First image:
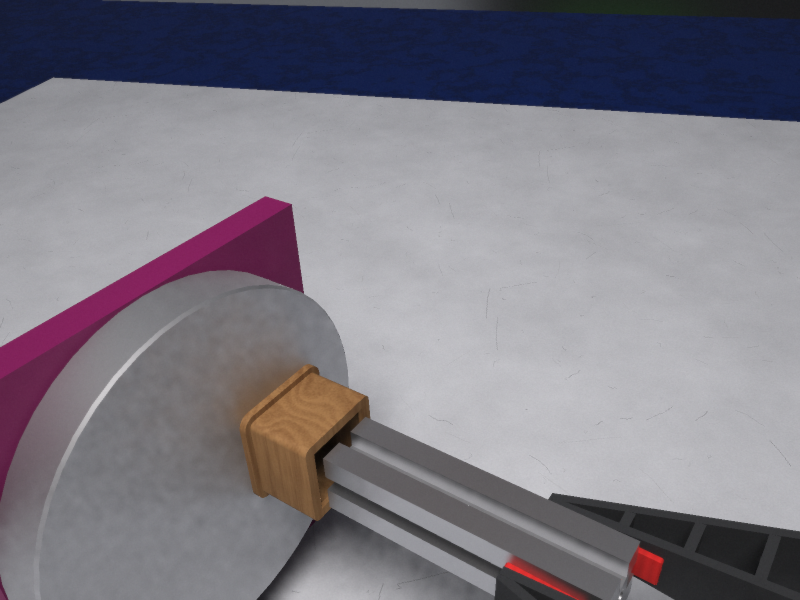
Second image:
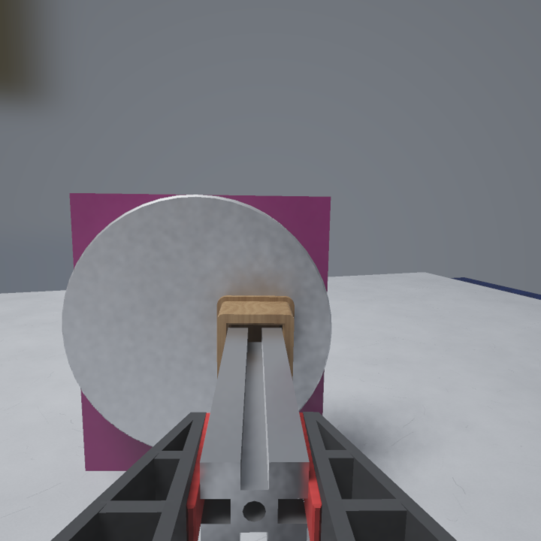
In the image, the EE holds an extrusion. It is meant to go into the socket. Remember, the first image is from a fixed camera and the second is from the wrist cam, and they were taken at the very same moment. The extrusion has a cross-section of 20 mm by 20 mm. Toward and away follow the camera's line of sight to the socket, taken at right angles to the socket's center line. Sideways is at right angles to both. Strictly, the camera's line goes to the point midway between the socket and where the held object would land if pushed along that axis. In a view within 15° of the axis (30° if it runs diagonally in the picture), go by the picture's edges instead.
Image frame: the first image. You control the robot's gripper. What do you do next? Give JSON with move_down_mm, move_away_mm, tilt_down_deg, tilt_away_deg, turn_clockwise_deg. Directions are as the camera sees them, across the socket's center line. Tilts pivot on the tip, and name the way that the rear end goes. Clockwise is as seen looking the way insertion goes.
{"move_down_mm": -0.2, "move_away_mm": 0.1, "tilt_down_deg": 0, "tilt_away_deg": 0, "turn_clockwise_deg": 0}
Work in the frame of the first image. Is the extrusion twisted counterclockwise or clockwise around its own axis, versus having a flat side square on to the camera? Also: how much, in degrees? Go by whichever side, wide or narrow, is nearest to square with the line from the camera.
clockwise, 35.7°
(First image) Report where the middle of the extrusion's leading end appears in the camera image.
(347, 461)
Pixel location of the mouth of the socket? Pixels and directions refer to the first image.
(342, 458)
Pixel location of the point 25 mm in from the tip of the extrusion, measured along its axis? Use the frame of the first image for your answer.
(418, 496)
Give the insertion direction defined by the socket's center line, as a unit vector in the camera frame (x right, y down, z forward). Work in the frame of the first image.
[-0.82, -0.29, 0.49]
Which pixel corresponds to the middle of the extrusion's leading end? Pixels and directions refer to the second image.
(254, 353)
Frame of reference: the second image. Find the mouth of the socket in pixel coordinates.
(255, 351)
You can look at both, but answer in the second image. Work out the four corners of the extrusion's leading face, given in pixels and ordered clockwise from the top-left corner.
(228, 327), (281, 328), (280, 378), (228, 378)
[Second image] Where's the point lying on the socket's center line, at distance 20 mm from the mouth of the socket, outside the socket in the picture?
(255, 372)
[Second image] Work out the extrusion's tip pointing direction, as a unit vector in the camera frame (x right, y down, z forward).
[-0.02, -0.16, 0.99]
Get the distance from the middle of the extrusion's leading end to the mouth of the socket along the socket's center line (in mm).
2.2 mm
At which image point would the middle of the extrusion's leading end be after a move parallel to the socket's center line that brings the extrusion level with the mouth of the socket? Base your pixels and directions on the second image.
(254, 351)
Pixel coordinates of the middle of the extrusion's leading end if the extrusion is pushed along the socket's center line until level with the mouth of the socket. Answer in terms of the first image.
(341, 458)
